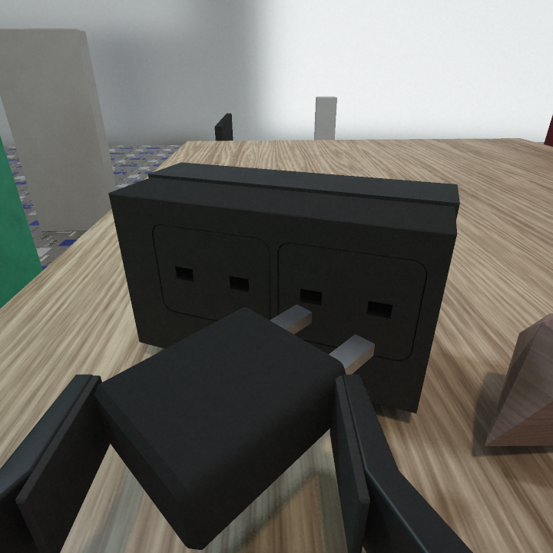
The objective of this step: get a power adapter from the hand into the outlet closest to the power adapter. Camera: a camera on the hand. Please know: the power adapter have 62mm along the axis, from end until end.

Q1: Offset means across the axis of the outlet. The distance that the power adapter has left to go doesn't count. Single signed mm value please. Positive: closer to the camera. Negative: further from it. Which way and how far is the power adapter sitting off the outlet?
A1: -1.5
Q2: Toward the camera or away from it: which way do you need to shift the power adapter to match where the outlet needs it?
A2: Toward
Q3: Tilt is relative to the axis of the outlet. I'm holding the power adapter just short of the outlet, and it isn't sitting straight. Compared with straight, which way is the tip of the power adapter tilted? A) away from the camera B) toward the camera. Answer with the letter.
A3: B
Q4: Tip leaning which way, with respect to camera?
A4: Toward the camera.
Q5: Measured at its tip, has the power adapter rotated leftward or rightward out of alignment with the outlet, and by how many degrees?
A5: Rightward, 23°
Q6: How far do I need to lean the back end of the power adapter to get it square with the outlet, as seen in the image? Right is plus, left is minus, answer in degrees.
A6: 23°
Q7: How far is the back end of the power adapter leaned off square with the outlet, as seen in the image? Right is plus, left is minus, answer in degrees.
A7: -23°
